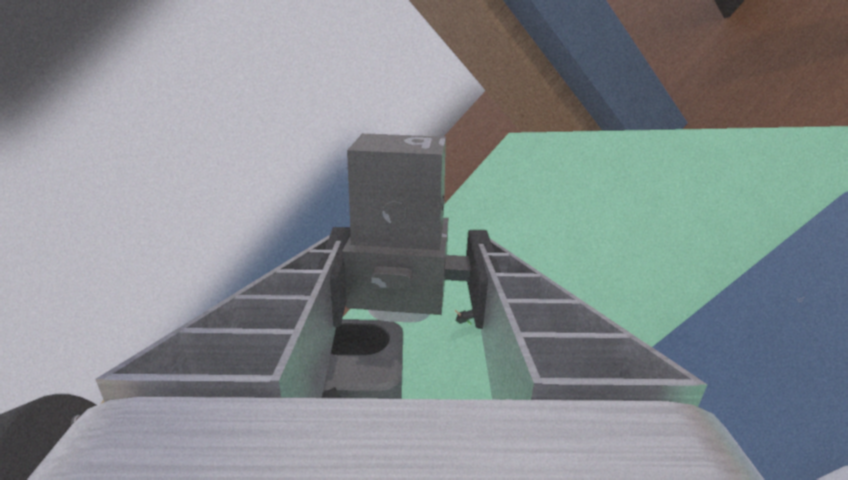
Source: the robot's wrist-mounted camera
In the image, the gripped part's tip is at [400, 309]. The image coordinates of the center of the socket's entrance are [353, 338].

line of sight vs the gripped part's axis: 54°
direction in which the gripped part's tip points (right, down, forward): [-0.02, 0.89, 0.45]
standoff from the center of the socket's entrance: 12 mm
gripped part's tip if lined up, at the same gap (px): [352, 312]
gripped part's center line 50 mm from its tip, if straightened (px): [401, 176]
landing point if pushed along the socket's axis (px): [400, 335]
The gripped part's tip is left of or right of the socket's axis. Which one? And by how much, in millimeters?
right, 17 mm
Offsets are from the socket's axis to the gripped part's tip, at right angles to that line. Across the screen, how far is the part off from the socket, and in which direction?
17 mm to the right
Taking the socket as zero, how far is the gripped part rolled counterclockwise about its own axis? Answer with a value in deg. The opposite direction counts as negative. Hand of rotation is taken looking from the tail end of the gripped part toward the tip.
-6
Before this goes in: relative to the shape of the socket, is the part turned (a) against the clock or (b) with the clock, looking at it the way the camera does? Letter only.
b
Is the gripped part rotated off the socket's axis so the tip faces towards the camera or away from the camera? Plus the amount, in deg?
away, 1°
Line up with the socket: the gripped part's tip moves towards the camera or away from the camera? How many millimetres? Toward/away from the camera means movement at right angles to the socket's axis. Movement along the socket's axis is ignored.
towards, 1 mm
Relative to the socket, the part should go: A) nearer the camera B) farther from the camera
A
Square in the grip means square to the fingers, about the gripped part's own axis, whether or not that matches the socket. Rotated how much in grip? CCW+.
-6°
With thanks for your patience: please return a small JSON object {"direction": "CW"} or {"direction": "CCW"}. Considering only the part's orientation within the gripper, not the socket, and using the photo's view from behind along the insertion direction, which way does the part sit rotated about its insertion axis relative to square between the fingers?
{"direction": "CW"}
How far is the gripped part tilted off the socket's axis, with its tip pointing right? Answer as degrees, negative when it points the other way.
1
